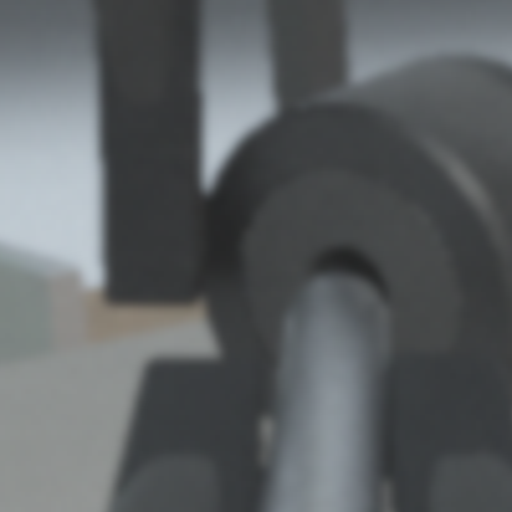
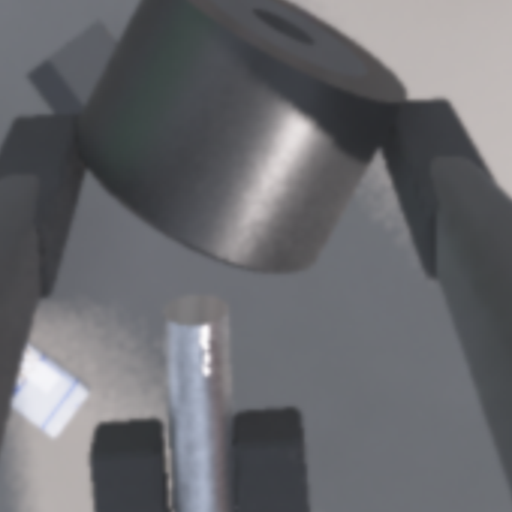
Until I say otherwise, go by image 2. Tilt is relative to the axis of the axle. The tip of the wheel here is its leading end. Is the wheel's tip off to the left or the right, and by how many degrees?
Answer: The left, 30°
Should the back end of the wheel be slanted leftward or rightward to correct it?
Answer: It should be slanted leftward.
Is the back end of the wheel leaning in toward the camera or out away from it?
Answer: toward
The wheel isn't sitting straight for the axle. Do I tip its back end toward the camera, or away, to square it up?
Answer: Away
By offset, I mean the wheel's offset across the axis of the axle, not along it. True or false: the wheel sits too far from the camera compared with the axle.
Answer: True
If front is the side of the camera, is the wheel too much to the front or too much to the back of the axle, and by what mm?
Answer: Too much to the back, 1.7 mm.
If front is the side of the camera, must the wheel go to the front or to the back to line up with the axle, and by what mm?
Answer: To the front, 1.7 mm.
